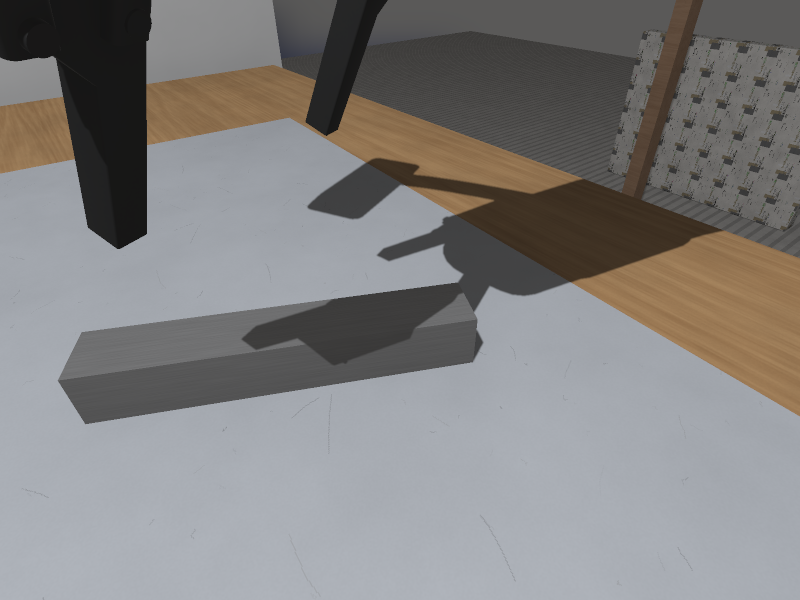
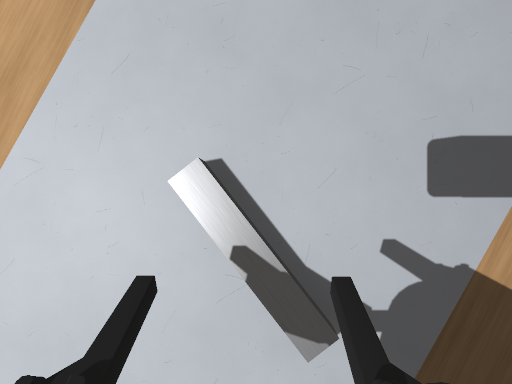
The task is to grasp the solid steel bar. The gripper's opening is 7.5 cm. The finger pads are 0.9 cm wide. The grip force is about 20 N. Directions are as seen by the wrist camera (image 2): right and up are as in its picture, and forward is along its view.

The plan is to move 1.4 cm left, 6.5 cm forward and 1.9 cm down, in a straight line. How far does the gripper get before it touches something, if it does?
About 6.3 cm

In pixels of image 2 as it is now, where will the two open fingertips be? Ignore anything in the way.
(166, 284) and (284, 285)

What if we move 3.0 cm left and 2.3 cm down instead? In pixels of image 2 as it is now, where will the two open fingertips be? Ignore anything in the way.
(87, 336) and (261, 338)

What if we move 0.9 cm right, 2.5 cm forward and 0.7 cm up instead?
(188, 256) and (336, 257)

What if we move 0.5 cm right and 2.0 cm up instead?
(167, 236) and (342, 237)

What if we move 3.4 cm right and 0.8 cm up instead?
(235, 265) and (411, 266)
